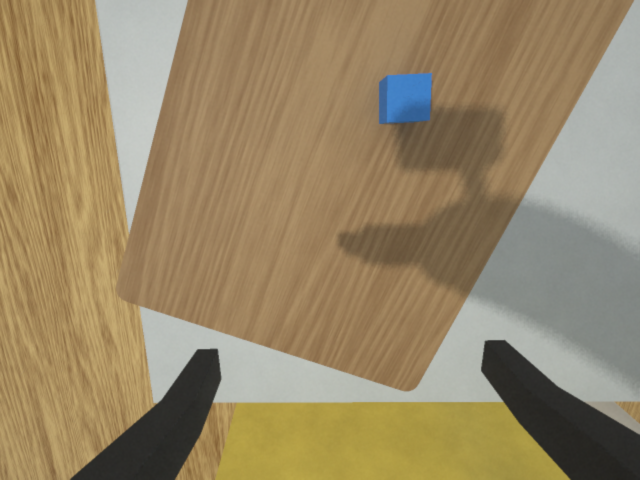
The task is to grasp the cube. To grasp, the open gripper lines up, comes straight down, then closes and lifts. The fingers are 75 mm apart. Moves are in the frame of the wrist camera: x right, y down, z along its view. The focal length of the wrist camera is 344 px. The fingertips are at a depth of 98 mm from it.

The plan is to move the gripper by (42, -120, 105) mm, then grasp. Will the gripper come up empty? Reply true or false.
false

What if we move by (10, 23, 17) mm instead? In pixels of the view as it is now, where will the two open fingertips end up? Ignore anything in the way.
(264, 415) and (486, 408)

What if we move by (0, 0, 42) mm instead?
(250, 326) and (434, 321)
